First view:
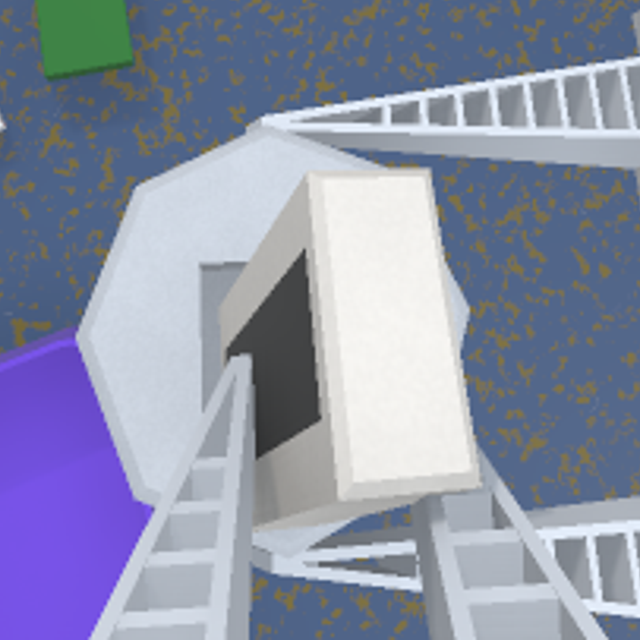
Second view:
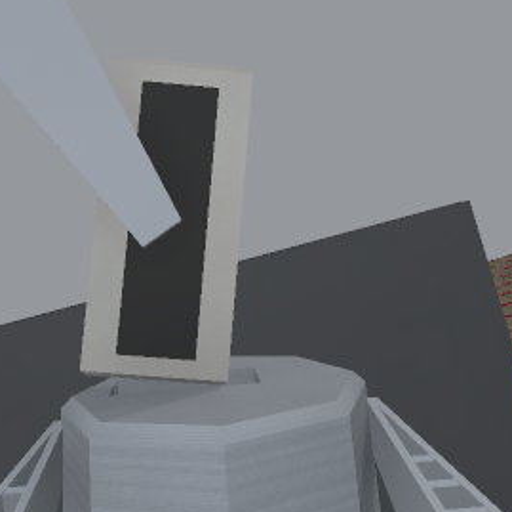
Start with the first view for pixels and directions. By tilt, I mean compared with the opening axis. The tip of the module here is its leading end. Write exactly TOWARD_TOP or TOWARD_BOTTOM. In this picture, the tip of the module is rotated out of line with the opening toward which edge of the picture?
TOWARD_BOTTOM
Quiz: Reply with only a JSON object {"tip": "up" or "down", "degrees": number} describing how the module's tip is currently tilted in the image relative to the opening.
{"tip": "down", "degrees": 9}
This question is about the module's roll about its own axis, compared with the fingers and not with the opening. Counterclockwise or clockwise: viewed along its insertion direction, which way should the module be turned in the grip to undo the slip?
It should be turned clockwise in the grip.
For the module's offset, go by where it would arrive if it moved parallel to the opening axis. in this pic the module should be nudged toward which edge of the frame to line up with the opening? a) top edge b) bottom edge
a
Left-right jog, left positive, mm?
3 mm
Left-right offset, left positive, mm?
-3 mm
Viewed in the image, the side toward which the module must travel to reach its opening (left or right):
Left
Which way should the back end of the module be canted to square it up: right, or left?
It should be canted left.
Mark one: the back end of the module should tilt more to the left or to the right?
left
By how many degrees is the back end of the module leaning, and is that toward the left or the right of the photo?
7°, toward the right.
